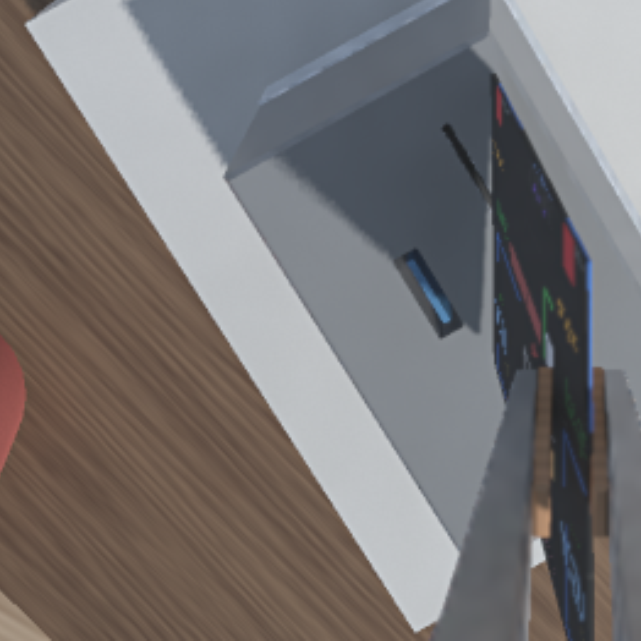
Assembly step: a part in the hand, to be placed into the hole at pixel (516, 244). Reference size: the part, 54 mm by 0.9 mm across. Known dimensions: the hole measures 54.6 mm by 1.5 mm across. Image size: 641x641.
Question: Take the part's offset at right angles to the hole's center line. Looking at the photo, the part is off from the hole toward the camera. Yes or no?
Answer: Yes
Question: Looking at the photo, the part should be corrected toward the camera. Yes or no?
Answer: No
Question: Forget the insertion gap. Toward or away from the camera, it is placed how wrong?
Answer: Too much toward the camera
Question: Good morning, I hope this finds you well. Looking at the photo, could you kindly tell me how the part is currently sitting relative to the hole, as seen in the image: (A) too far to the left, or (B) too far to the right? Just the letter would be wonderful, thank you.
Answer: A
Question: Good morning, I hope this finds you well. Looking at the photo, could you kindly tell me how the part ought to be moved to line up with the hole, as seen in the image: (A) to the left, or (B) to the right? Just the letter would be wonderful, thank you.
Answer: B
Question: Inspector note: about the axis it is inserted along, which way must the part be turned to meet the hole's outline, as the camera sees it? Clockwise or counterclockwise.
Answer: counterclockwise
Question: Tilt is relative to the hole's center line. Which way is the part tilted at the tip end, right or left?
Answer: Left
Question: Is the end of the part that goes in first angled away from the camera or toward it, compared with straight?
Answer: away
